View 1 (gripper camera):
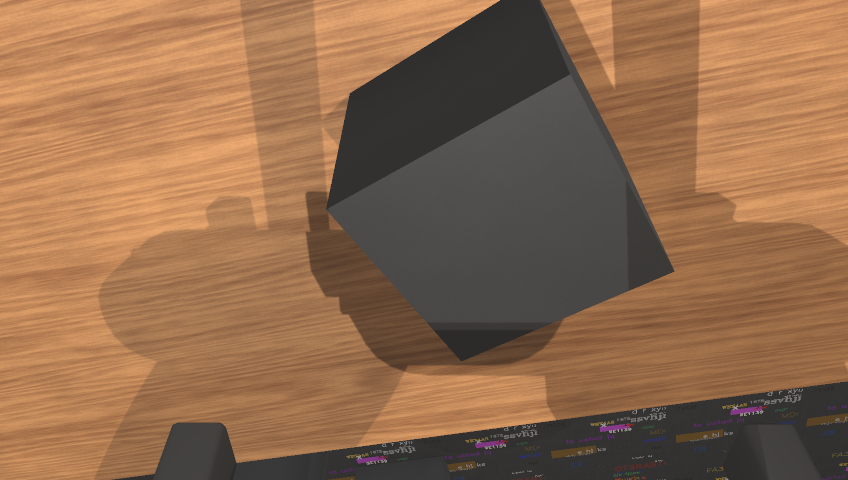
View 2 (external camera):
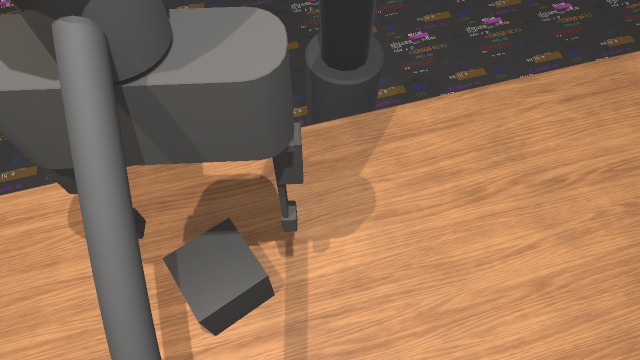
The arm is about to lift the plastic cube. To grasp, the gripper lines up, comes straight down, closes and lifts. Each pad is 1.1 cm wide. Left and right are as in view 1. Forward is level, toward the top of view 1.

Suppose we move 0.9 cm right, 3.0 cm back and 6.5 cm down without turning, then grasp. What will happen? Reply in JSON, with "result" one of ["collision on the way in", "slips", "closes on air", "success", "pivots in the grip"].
{"result": "slips"}

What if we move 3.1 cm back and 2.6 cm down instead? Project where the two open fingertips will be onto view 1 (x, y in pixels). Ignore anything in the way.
(278, 431) and (656, 432)

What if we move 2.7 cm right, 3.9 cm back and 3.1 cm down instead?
(388, 433) and (746, 433)

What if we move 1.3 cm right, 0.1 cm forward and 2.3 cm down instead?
(314, 351) and (751, 353)

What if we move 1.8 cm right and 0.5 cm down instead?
(332, 420) and (813, 421)

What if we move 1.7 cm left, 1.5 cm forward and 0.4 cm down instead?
(130, 372) and (654, 373)
